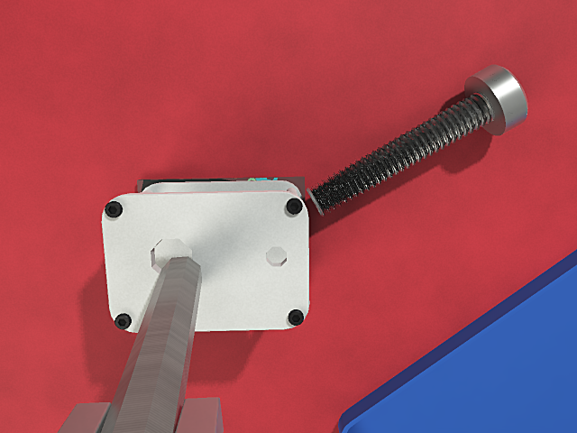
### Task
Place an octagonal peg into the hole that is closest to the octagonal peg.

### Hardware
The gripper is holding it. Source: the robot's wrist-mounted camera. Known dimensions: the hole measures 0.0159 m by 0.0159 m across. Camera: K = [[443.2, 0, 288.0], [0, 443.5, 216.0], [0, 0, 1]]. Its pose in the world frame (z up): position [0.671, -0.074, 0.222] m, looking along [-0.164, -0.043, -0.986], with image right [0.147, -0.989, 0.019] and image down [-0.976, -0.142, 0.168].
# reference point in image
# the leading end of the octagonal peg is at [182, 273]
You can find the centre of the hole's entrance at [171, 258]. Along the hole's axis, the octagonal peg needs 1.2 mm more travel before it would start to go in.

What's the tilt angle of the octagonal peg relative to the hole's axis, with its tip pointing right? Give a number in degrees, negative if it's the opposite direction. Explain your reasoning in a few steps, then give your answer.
Tip at [182, 273]
50 mm back along its center line: [163, 347]
If it were straight, that would be at [143, 327]
The difference has a component of 18.8 px right
At about 3.61 px/mm, that's 18.8 / 3.61 = 5.2 mm
Its rear end leans asin(5.2 / 50) = 6° that way, so its tip points left
So: -6
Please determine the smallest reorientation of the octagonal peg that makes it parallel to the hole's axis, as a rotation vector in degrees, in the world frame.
[-7, 6, 0]
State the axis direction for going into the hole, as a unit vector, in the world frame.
[0.00, 0.00, -1.00]
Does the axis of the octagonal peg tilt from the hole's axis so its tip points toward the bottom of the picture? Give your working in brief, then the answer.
Tip at [182, 273]
50 mm back along its center line: [163, 347]
If it were straight, that would be at [143, 327]
The difference has a component of 21.2 px toward the bottom of the picture
At about 3.38 px/mm, that's 21.2 / 3.38 = 6.3 mm
Its rear end leans asin(6.3 / 50) = 7° that way, so its tip points toward the top of the picture
So: no
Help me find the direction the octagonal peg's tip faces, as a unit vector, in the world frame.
[0.11, 0.12, -0.99]
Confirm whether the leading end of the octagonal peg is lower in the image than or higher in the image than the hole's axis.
lower
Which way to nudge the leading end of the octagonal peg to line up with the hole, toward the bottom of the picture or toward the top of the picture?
up
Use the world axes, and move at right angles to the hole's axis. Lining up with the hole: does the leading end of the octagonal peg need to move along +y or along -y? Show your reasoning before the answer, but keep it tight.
Move right ≈ -4.1 mm, along [0.15, -0.99, 0.00]
Move toward the bottom of the picture ≈ -5.6 mm, along [-0.99, -0.15, 0.00]
y: -4.1 × -0.99 + -5.6 × -0.15 = 4.9 mm
So: +y
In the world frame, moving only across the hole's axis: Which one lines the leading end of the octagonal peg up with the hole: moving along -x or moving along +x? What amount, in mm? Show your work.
Move right ≈ -4.1 mm, along [0.15, -0.99, 0.00]
Move toward the bottom of the picture ≈ -5.6 mm, along [-0.99, -0.15, 0.00]
x: -4.1 × 0.15 + -5.6 × -0.99 = 4.9 mm
So: +x, 4.9 mm
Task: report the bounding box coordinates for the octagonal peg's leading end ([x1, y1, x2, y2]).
[164, 258, 199, 289]
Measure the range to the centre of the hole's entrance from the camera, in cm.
17.9 cm
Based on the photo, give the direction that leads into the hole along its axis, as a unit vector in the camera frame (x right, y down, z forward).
[-0.02, -0.17, 0.99]
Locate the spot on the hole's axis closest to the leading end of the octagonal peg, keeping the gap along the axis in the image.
[170, 259]
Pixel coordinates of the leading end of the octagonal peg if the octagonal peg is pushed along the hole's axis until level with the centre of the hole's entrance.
[182, 272]
